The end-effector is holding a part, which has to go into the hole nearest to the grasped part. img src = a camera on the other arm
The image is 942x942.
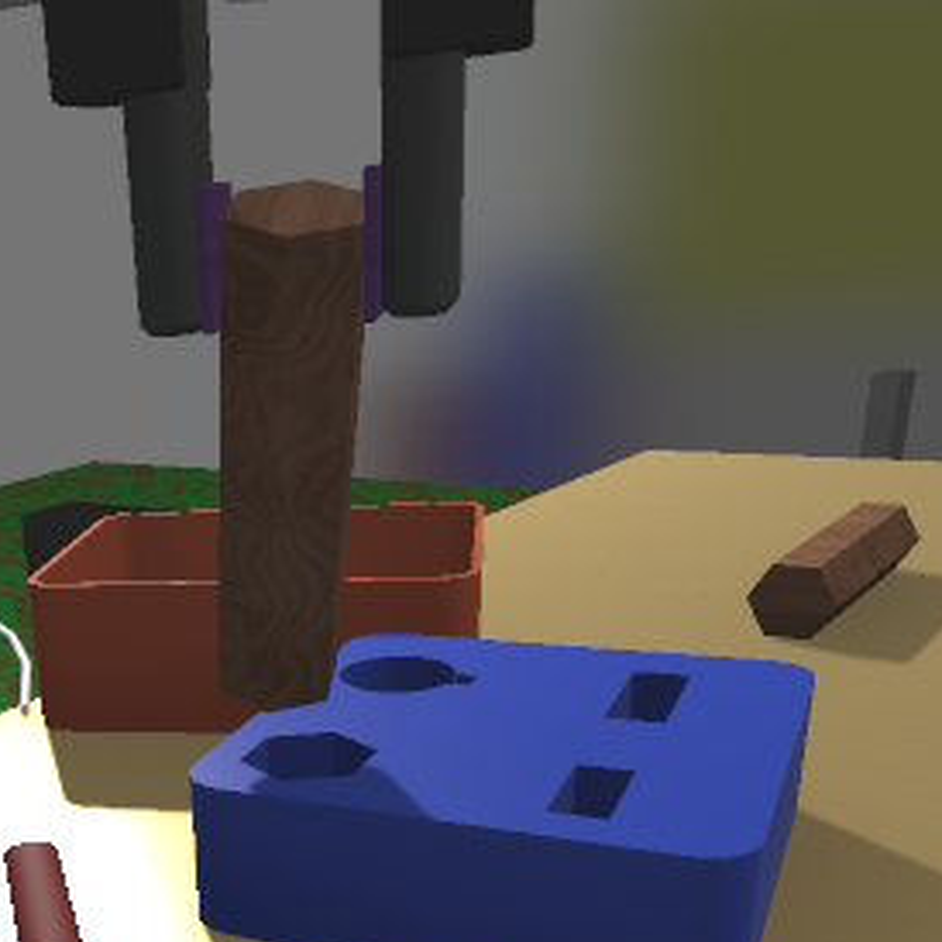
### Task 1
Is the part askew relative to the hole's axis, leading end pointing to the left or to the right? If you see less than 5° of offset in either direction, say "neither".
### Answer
neither
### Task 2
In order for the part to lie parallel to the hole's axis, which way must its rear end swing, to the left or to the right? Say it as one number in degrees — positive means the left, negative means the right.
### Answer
4
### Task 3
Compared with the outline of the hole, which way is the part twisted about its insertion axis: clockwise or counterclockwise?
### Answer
It's twisted counterclockwise.
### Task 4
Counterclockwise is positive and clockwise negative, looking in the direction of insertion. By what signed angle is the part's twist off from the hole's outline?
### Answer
+14°
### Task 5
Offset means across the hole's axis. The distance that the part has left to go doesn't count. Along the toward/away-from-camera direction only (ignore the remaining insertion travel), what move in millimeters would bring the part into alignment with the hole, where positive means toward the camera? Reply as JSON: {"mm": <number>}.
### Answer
{"mm": 12}
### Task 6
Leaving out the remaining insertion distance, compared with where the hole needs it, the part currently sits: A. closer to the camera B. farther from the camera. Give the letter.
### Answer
B
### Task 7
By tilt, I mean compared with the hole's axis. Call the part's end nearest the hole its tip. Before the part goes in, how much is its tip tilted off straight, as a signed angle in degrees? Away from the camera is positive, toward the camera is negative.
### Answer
+19°
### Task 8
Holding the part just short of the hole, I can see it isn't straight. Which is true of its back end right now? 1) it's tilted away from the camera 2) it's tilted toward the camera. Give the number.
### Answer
2
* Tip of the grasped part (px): (277, 675)
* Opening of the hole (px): (308, 755)
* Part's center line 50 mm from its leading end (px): (286, 483)
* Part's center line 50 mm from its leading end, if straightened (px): (271, 458)
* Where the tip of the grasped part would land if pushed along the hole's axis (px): (279, 738)
